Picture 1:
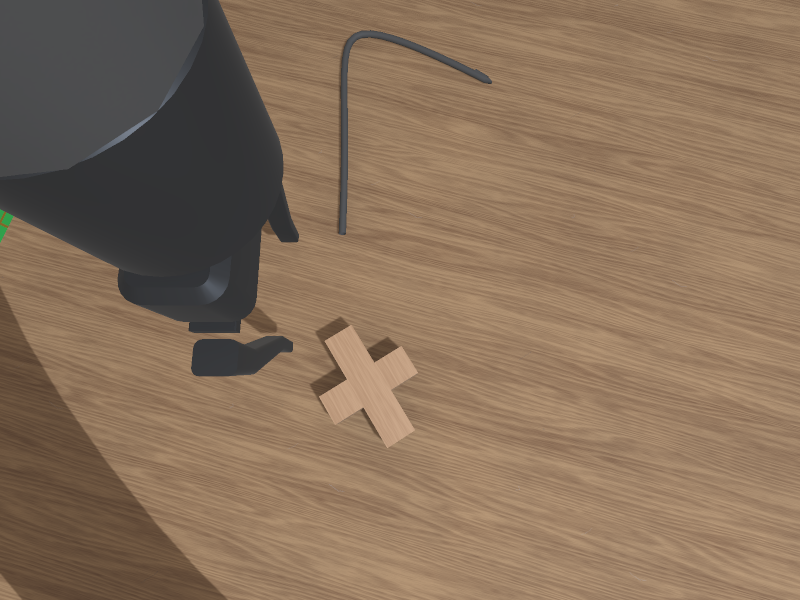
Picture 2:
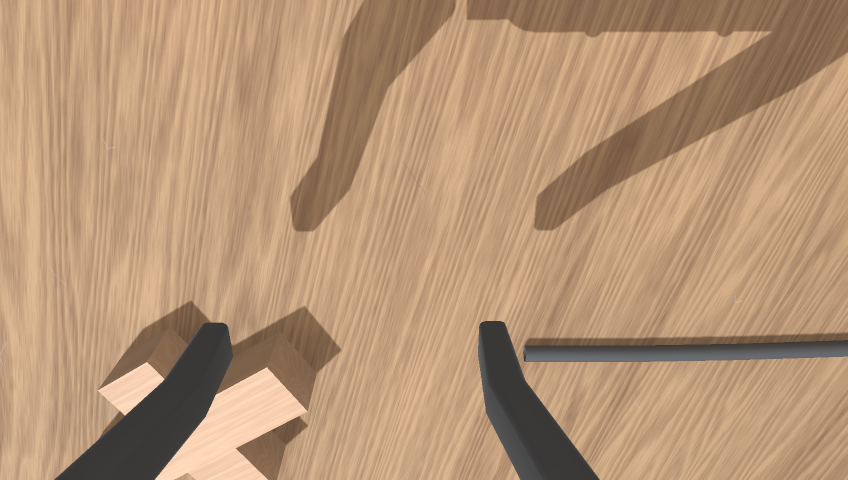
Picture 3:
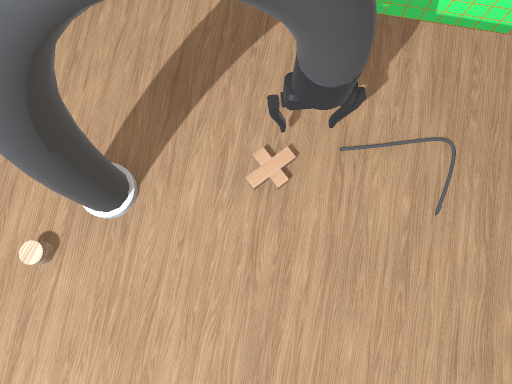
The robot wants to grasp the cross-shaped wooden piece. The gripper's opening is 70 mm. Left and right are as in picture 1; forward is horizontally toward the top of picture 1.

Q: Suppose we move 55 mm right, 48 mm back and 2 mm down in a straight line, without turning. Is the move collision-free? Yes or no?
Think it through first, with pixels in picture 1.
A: Path of the gripper's tip: (286, 290) to (364, 361)
Height above the table: 40 mm to 38 mm
Nothing is in the way.
Answer: Yes
